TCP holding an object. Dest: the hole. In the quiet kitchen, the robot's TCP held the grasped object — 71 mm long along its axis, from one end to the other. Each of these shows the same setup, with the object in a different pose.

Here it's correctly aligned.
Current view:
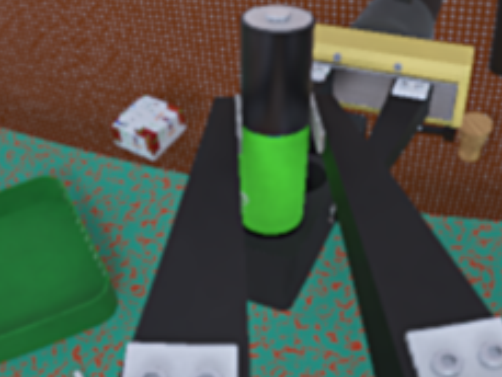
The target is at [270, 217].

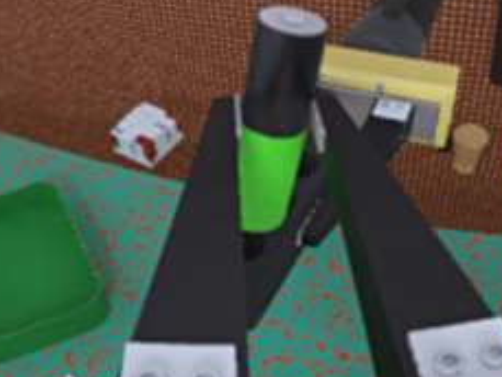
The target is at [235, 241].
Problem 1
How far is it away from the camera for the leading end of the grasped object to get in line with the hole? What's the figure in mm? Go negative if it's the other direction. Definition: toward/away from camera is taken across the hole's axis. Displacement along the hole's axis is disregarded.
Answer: -2
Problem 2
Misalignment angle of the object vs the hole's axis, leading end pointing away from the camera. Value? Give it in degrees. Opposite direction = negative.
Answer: 2
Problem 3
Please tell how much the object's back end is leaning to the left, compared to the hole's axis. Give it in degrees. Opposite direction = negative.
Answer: -8
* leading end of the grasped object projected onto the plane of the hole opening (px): [252, 238]
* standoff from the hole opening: 13 mm

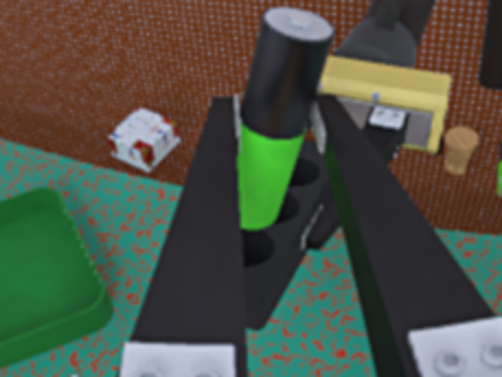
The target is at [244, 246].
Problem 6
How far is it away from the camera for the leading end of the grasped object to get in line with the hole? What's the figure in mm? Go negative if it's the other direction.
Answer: 6
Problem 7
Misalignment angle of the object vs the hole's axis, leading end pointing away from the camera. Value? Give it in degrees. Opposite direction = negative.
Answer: 4
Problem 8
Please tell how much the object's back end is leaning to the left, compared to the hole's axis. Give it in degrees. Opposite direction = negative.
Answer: -11
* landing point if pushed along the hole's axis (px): [245, 258]
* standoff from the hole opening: 24 mm

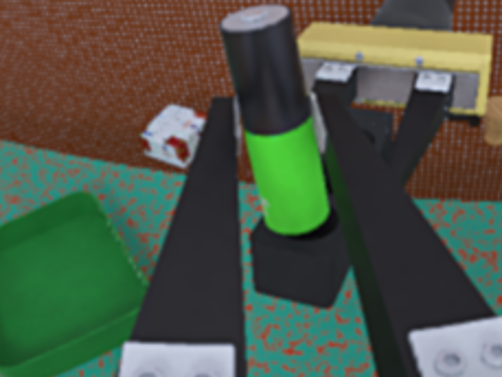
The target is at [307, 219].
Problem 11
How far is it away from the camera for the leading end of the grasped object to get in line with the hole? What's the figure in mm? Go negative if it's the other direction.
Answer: 6
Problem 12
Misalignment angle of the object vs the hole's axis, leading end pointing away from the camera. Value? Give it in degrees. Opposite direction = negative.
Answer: -2
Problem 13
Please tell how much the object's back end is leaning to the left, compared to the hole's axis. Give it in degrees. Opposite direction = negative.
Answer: 8
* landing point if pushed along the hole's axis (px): [297, 232]
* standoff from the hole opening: 8 mm

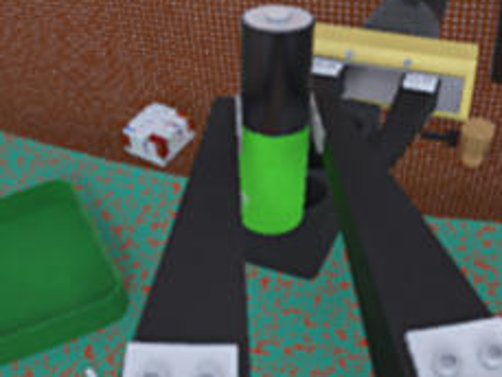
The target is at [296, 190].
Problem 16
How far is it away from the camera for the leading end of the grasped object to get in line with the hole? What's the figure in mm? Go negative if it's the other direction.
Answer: 16
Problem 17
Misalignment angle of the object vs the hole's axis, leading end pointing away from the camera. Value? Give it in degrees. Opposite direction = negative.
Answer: 2
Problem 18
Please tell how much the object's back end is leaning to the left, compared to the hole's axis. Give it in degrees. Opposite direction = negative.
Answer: 0
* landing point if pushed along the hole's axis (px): [270, 216]
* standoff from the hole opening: 1 mm

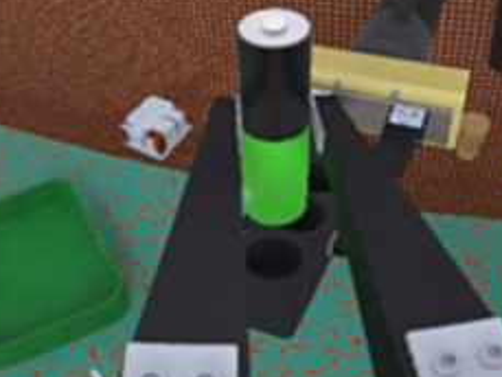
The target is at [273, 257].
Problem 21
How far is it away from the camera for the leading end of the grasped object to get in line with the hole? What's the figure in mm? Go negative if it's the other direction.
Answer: 0
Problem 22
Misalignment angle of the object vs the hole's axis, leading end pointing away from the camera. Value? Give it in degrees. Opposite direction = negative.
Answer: 6
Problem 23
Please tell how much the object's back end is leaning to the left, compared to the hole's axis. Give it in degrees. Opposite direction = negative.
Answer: 1
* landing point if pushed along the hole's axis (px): [272, 257]
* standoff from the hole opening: 28 mm

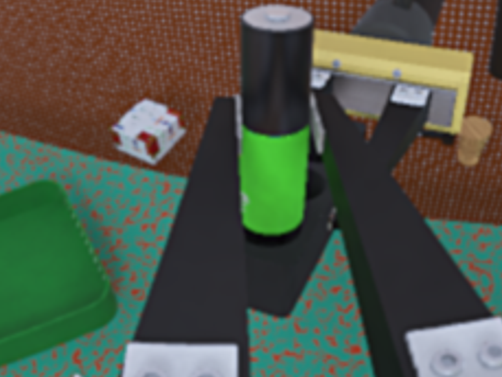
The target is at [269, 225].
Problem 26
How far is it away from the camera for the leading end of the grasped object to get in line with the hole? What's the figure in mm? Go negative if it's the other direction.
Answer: 0
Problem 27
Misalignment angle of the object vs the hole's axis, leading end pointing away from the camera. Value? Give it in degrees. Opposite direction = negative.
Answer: 0
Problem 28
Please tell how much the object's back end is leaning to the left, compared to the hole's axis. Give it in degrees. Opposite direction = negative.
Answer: 0
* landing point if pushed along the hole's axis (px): [270, 225]
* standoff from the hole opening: 5 mm

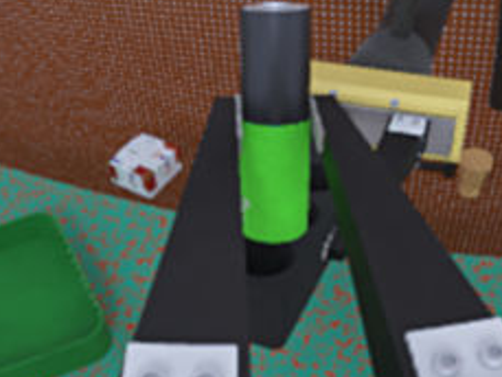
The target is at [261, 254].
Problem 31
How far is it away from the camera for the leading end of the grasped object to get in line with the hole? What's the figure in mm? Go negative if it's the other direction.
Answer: 0
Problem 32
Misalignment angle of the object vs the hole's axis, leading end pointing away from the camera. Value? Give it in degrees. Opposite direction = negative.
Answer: -11
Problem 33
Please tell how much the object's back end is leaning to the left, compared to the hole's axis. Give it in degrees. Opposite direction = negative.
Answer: 1
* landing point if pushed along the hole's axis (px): [271, 255]
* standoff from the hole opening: 12 mm
